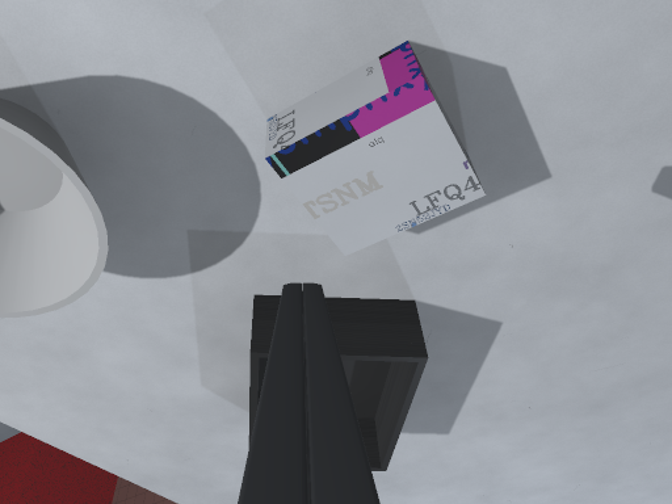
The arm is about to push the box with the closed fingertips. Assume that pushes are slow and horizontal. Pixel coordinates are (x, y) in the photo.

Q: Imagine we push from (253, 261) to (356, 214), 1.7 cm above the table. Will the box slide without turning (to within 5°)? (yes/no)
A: no
